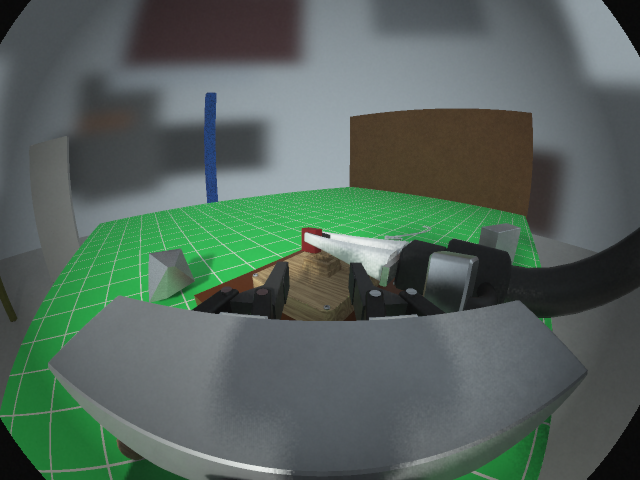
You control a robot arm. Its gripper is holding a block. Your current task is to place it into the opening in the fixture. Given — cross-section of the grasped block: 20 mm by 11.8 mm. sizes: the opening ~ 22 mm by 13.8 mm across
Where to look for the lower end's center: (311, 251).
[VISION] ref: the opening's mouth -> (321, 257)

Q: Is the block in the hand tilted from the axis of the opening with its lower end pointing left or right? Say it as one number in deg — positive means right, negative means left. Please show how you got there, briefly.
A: Lower end at (311, 251)
20 mm back along its center line: (311, 234)
If it were straight, that would be at (311, 235)
The difference has a component of 0.4 px right
At about 0.88 px/mm, that's 0.4 / 0.88 = 0.5 mm
Its rear end leans asin(0.5 / 20) = 1° that way, so its lower end points left
So: -1

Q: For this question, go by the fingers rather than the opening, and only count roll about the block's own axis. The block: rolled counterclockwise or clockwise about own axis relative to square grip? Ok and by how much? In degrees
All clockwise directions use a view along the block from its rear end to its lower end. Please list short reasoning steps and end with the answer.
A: Across its lower end, its midline runs from (304, 250) to (317, 252)
Square in the fingers, that would run from (304, 250) to (317, 252)
So it's rolled about 0°
So: 0°

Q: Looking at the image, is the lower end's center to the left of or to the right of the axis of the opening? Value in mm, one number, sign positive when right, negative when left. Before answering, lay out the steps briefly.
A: Lower end at (311, 251), opening at (321, 257)
Gap along the axis ≈ 1.4 mm
Pushed straight in, it lands at (311, 252)
Its miss has a component of 10.5 px left
Scale that way ≈ 0.89 px/mm
Offset = 10.5 / 0.89 = 11.8 mm
So: -11.8
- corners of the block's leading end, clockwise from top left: (301, 250), (307, 249), (320, 252), (314, 253)
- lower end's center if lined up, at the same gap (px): (321, 256)
